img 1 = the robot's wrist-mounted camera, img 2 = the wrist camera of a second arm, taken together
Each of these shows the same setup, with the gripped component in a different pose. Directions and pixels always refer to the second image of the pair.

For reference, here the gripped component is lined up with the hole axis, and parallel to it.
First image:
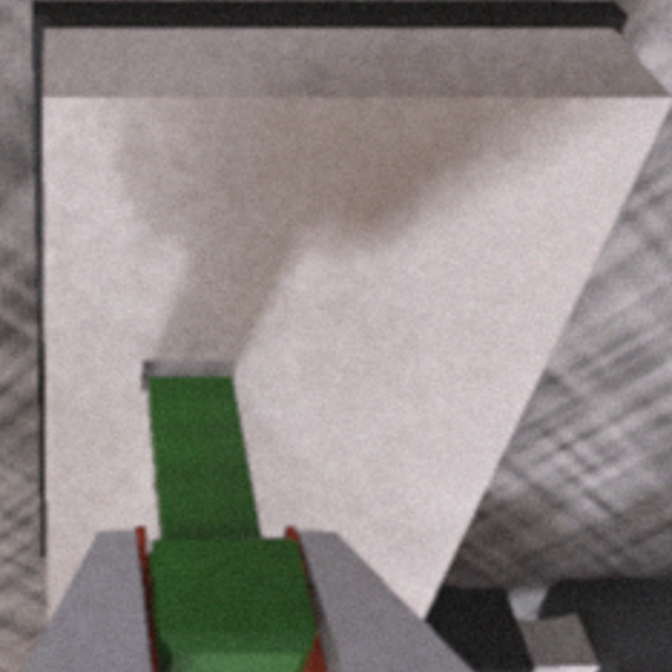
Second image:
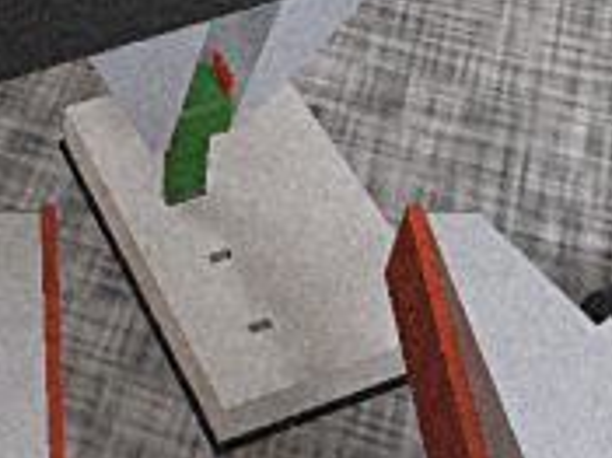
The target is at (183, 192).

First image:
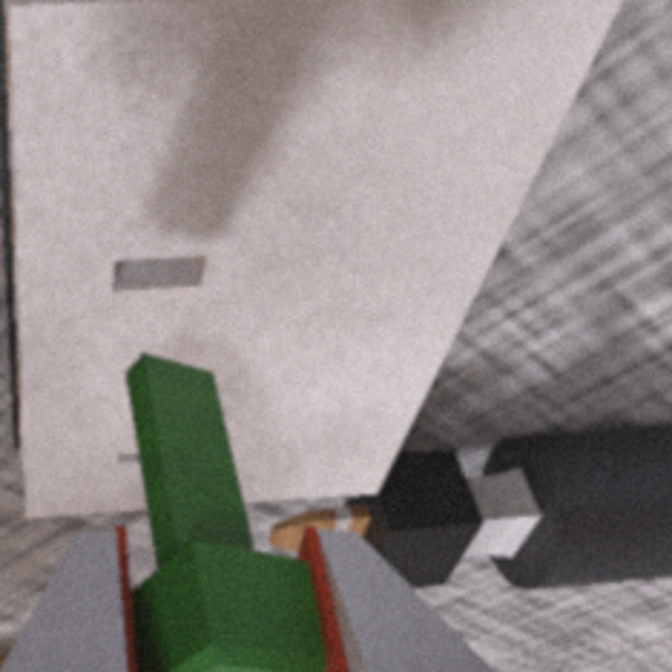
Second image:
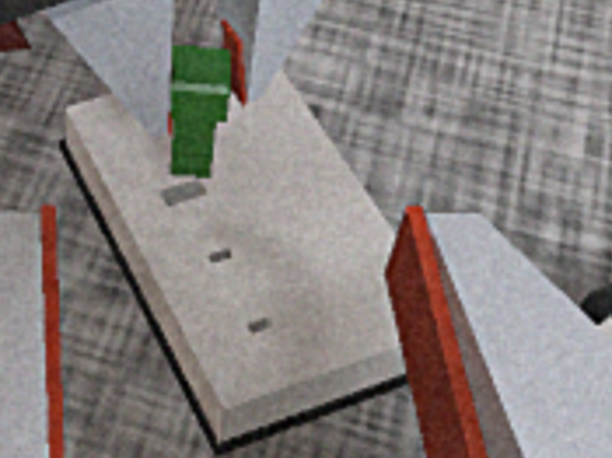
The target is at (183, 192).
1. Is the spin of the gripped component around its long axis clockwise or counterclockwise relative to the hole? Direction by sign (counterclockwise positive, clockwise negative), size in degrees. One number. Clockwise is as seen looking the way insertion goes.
-27

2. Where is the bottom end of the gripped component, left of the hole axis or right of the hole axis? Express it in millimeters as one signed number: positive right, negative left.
+1.0

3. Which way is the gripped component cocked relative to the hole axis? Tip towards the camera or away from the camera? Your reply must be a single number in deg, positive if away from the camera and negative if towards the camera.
0

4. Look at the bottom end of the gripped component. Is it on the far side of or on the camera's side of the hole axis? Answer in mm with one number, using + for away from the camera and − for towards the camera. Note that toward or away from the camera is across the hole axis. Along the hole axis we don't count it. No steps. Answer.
-2.4

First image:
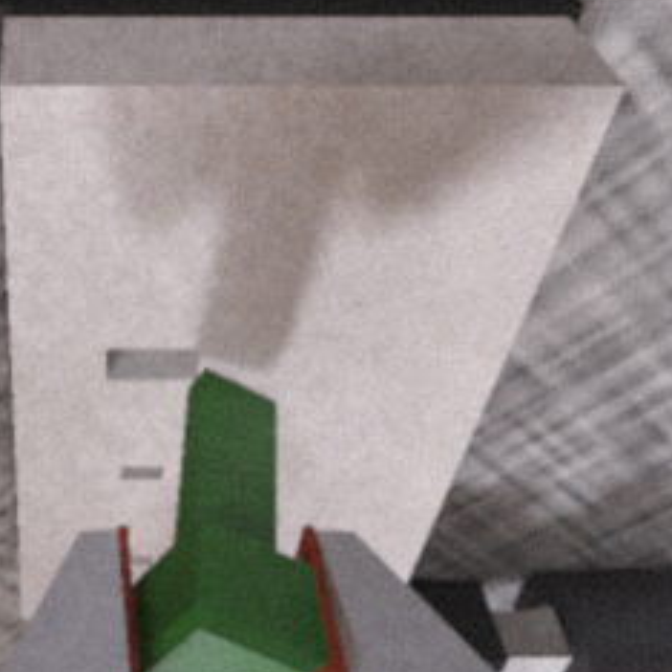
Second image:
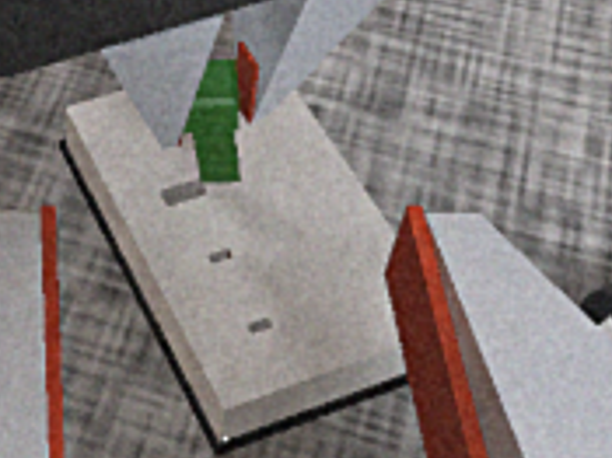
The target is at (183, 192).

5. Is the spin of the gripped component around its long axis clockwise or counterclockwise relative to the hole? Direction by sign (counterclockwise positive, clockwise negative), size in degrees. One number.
-26

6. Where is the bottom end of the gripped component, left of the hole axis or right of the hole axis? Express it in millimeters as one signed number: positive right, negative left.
+7.1

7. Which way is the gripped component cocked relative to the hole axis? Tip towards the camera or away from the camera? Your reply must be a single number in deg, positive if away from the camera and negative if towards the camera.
+3

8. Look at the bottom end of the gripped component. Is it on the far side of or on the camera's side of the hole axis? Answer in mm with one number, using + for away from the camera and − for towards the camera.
+2.9
